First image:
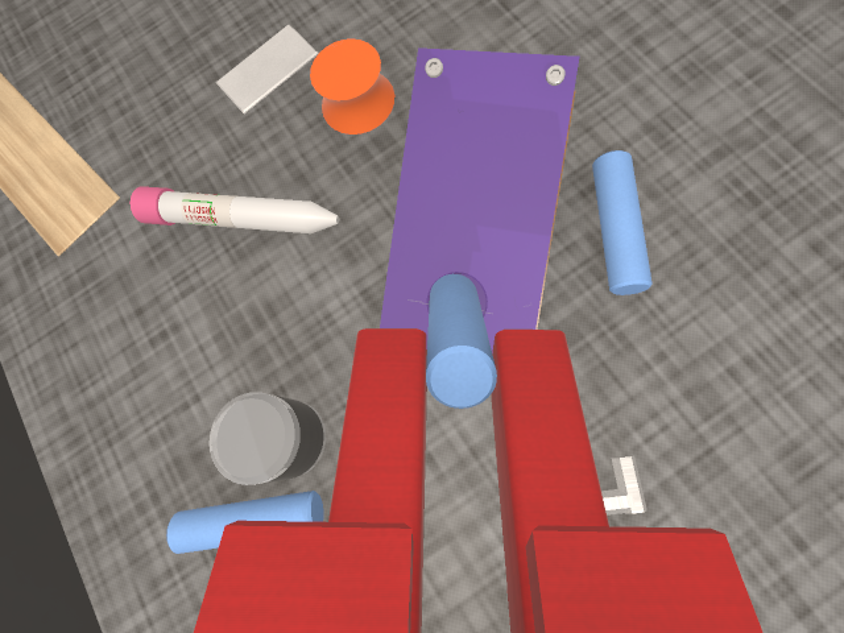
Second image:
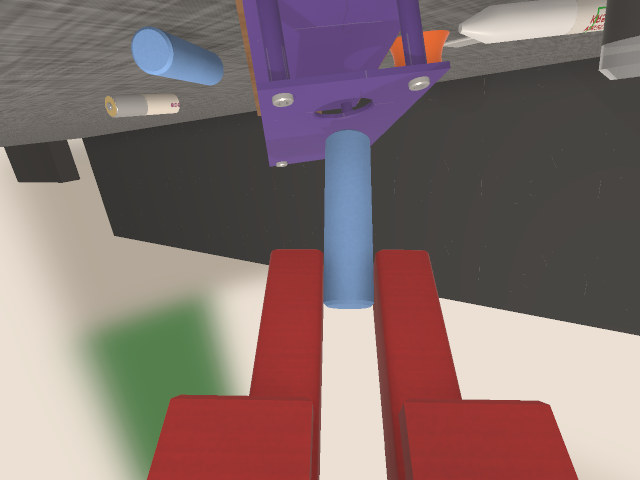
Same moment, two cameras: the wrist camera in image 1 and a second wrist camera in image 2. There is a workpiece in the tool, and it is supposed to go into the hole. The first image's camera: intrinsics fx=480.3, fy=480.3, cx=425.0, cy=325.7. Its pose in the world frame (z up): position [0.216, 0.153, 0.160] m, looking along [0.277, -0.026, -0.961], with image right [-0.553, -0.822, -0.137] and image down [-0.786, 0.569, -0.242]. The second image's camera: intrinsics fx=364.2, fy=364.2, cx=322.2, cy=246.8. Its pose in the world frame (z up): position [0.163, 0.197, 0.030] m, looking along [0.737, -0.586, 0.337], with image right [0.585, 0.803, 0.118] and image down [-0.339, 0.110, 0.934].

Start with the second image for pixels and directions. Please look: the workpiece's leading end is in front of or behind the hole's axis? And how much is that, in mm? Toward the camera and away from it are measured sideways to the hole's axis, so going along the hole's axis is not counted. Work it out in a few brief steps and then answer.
Tip at (347, 140), hole at (343, 109)
Gap along the axis ≈ 8.1 mm
Pushed straight in, it lands at (343, 112)
Its miss has a component of 1.9 px away from the viewer
Scale that way ≈ 1.08 px/mm
Offset = 1.9 / 1.08 = 1.8 mm
So: behind, 1.8 mm
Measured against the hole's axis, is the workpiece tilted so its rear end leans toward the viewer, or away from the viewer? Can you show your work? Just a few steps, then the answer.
If it were straight, the workpiece would be seen about 78° from end-on
It's seen about 58° from end-on
Its rear end leans 78 - 58 = 20° toward the viewer, so its tip points away from the viewer
So: toward
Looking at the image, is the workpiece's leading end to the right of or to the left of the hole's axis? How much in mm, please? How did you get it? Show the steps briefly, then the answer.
Tip at (347, 140), hole at (343, 109)
Gap along the axis ≈ 8.1 mm
Pushed straight in, it lands at (343, 112)
Its miss has a component of 0.9 px to the left
Scale that way ≈ 3.58 px/mm
Offset = 0.9 / 3.58 = 0.3 mm
So: left, 0.3 mm
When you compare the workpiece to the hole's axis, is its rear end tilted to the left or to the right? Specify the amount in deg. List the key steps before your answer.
Tip at (347, 140)
30 mm back along its center line: (348, 241)
If it were straight, that would be at (363, 244)
The difference has a component of 13.8 px to the left
At about 3.64 px/mm, that's 13.8 / 3.64 = 3.8 mm
Its rear end leans asin(3.8 / 30) = 7° that way, so its tip points to the right
So: left, 7 degrees
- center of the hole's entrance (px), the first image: (456, 302)
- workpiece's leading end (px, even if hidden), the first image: (453, 295)
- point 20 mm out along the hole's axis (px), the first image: (446, 302)
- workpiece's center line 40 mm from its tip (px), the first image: (459, 362)
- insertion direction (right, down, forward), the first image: [0.19, -0.04, 0.98]
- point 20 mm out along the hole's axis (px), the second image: (354, 181)
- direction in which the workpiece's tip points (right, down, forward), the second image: [0.01, -0.96, 0.28]
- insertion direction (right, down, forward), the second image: [-0.16, -0.99, -0.06]
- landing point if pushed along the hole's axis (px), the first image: (457, 296)
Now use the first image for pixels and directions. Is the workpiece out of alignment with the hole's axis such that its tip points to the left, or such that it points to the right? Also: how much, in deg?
left, 9 degrees
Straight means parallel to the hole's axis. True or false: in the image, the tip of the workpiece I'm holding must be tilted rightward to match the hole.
True
